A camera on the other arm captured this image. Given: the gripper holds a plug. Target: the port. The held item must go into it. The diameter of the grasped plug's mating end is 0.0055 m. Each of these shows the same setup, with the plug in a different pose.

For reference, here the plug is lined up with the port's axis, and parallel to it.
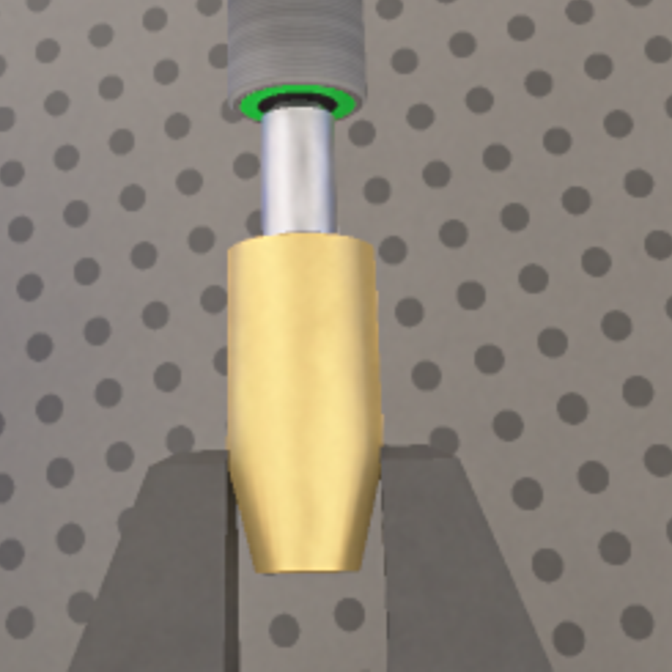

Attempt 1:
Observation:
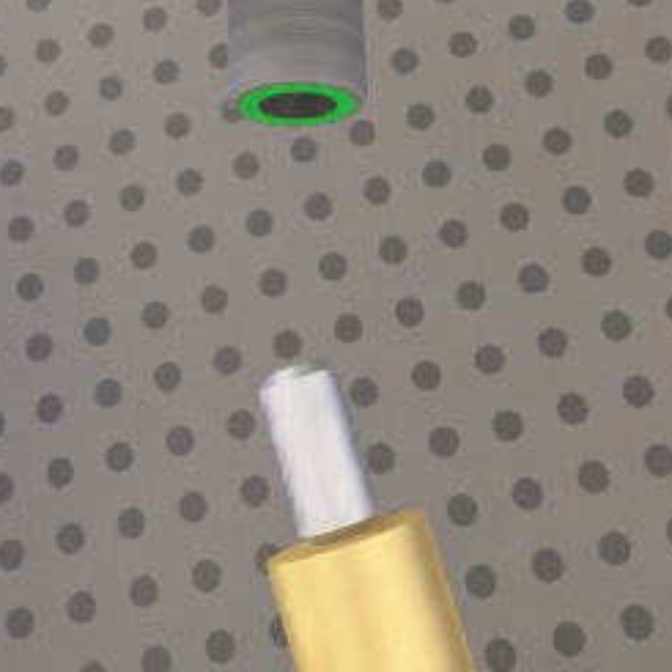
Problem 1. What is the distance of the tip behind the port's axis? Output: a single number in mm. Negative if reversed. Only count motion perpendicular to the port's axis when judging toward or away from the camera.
-5
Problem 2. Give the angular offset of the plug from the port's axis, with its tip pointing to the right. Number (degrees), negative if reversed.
-16
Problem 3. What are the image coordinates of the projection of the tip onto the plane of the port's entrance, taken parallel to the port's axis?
[288, 81]
